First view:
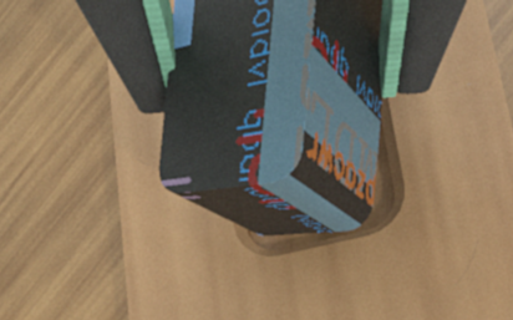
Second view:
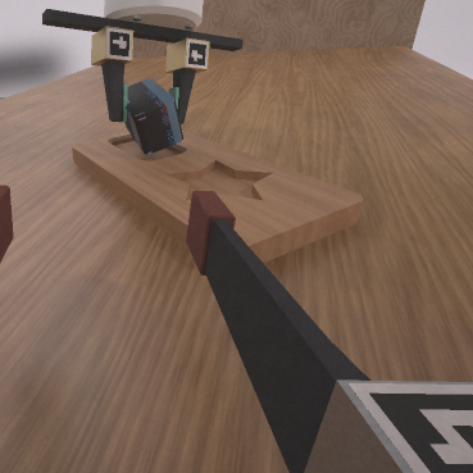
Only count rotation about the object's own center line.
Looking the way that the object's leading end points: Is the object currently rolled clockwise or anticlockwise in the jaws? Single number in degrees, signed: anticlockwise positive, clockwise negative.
-10

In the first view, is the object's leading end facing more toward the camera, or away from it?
away

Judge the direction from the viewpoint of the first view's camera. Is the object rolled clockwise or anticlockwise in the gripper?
clockwise

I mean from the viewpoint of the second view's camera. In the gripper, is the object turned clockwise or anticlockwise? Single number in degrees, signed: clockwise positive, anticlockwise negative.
10

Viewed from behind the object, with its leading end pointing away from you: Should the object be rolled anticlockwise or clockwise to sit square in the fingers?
anticlockwise
